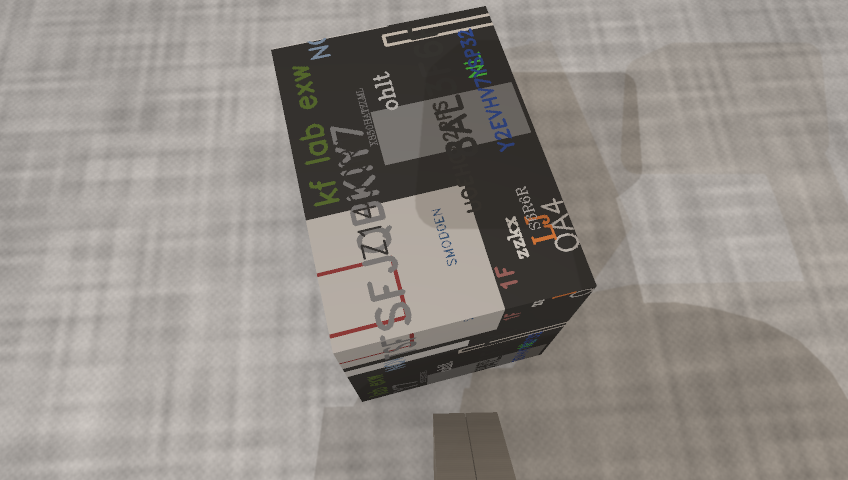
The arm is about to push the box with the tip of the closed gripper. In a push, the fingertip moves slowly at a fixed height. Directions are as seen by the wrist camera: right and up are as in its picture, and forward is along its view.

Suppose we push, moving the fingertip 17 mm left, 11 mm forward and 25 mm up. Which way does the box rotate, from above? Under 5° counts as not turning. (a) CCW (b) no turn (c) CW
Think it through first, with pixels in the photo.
The push goes from (464, 446) to (387, 322).
In the photo, it goes mostly up.
The center of mass is at (419, 217). Projected to the push's height, it's at (419, 237).
The push's line passes left of the center of mass.
Pushing up, left of the center of mass, turns it clockwise.
Answer: c

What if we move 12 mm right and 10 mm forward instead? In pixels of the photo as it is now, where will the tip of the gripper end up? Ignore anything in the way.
(513, 432)
